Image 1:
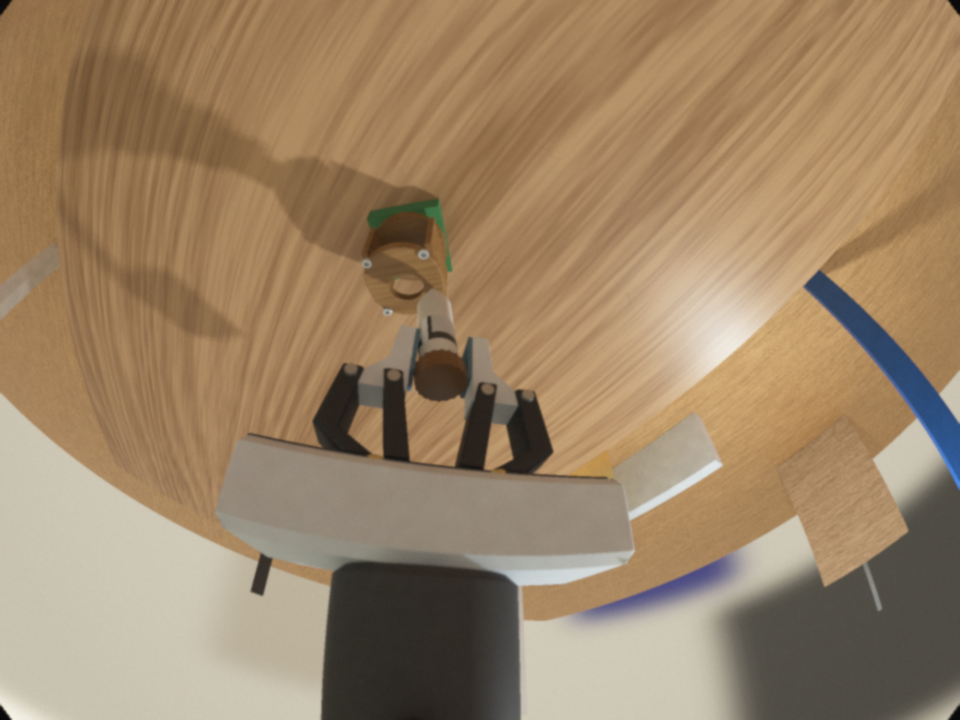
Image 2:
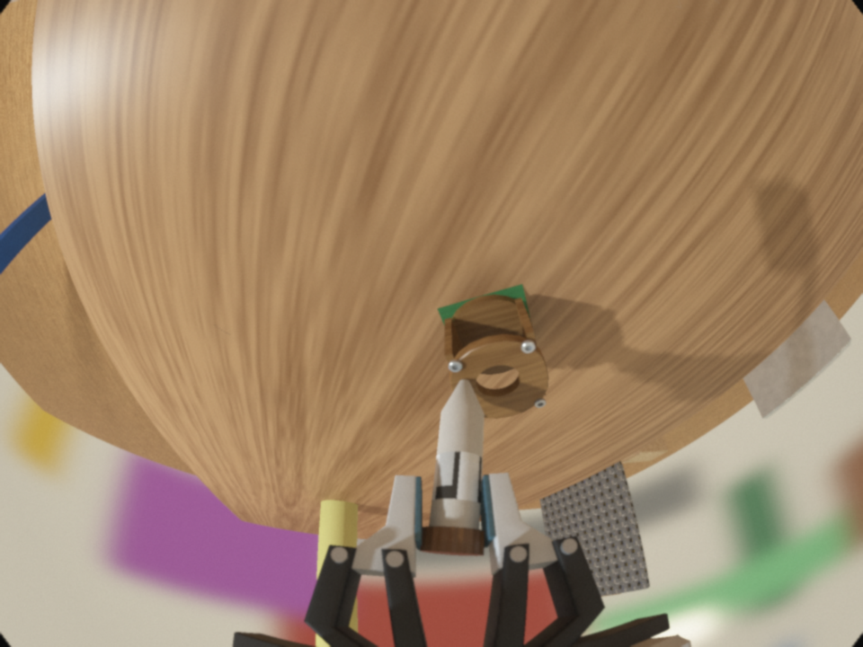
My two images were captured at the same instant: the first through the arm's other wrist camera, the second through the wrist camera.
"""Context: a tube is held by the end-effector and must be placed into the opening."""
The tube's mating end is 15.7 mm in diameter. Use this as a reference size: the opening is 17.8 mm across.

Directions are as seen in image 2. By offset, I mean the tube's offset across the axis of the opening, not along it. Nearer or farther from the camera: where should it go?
farther
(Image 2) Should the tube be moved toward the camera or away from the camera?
away from the camera
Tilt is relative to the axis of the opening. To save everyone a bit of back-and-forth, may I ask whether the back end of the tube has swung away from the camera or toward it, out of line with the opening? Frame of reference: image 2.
Away
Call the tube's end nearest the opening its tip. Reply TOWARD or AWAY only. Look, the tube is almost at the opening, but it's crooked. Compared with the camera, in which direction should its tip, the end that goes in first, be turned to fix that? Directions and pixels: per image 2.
AWAY
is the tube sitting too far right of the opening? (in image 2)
no
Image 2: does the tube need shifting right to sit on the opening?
yes
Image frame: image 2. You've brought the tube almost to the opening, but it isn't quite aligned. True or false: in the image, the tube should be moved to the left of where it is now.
False
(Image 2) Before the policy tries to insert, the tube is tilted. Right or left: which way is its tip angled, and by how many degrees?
Right, 6.4 degrees
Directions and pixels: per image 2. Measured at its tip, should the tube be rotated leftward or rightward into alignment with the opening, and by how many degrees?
Leftward, 6.4°
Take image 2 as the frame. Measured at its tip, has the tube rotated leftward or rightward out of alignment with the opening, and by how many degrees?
Rightward, 6.4°
